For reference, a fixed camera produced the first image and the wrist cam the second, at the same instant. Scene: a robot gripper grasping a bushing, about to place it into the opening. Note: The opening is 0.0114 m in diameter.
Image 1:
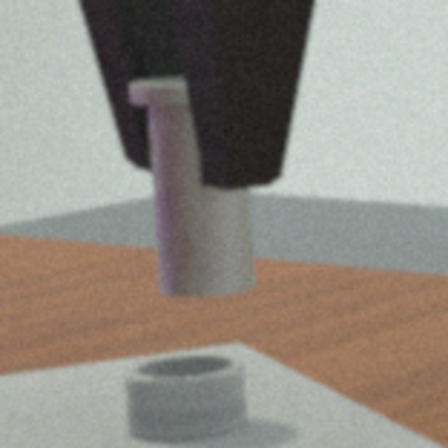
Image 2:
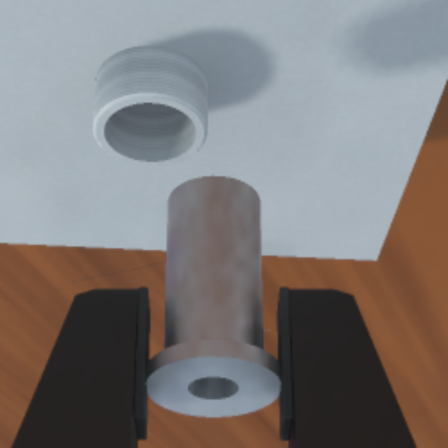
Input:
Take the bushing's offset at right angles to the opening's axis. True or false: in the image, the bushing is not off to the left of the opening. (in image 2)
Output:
True
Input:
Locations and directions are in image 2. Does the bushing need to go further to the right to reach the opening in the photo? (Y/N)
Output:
N
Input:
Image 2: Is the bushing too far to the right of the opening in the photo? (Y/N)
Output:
Y
